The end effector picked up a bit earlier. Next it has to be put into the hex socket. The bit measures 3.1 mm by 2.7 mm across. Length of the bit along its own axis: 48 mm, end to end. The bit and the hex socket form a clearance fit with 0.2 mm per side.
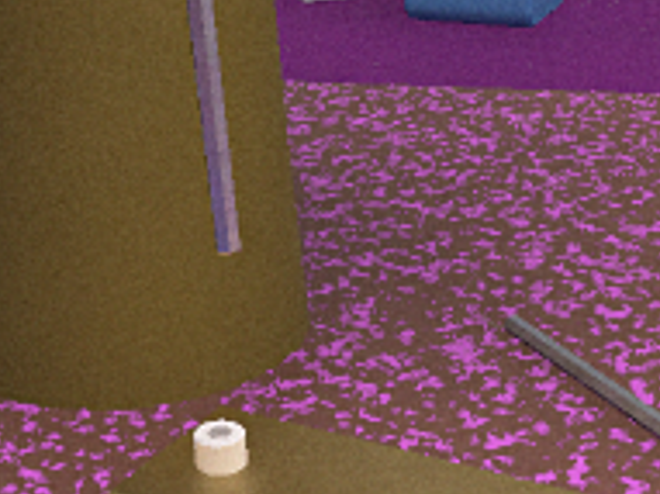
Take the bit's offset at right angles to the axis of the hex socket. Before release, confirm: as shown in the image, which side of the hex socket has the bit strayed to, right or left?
Right

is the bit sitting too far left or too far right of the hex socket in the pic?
too far right

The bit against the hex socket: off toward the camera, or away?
toward the camera

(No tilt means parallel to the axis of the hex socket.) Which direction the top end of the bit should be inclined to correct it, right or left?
It should be inclined to the right.
